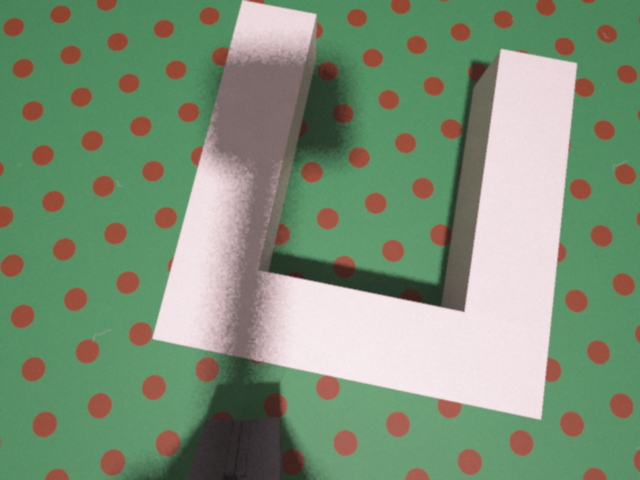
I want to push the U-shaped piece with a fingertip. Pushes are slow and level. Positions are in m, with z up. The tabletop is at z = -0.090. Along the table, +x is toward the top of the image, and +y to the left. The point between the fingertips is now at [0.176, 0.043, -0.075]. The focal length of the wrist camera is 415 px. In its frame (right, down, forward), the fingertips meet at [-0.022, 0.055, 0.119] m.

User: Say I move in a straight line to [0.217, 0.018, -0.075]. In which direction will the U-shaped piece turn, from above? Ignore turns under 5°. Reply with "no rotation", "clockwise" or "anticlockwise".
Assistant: no rotation

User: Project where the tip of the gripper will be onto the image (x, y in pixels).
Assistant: [331, 287]

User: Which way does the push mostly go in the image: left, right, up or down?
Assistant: up

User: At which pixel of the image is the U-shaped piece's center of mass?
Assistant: [368, 229]
